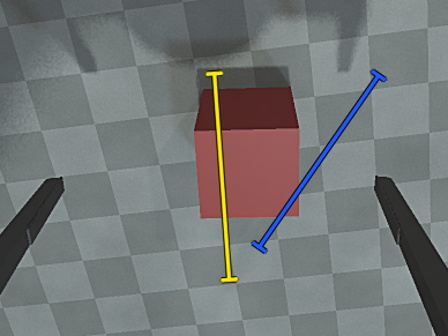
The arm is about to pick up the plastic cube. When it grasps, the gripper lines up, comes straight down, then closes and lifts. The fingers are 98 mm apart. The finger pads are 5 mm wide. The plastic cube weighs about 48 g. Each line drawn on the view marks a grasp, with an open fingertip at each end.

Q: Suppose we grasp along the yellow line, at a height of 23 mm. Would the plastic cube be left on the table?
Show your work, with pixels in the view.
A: Open fingertips: (214, 73) and (229, 279)
Way in: clear.
The fingers overlap it by 14 mm from their tips.
Width at the pads: 38 mm
Once gripped, the pads press on it about 10° from head-on.
Weight: about 48 g
Center of mass: (248, 149), 11 mm horizontally from the middle of where it's gripped
The pads can hold that.
Answer: No
